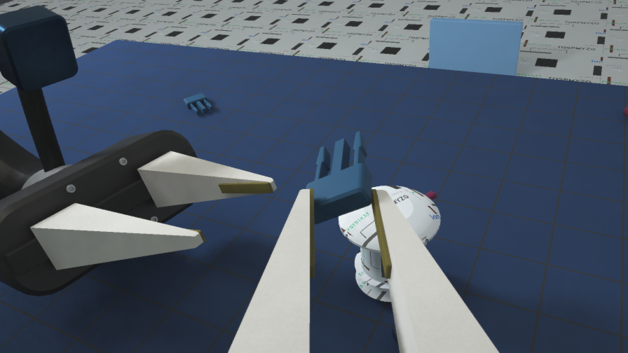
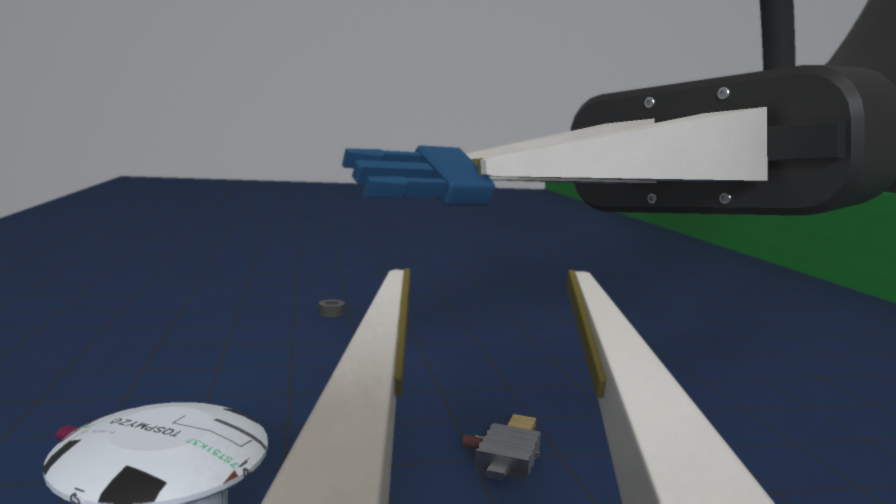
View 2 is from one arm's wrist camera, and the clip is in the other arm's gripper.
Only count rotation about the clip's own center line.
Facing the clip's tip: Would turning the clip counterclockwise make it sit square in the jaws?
yes

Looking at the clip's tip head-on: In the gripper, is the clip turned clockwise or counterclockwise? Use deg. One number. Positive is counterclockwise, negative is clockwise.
-31

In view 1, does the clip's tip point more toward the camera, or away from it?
away

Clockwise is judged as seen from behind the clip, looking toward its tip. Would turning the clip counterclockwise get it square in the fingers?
no
